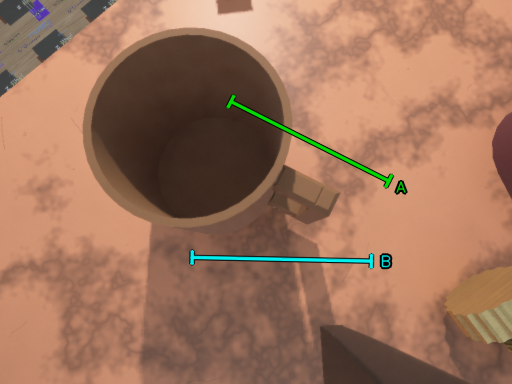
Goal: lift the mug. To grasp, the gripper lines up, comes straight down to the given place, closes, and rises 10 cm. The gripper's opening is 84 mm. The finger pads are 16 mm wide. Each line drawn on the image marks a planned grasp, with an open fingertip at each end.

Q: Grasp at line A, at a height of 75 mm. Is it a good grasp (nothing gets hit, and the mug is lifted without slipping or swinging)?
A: Yes.

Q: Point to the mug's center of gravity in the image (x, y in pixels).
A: (216, 162)
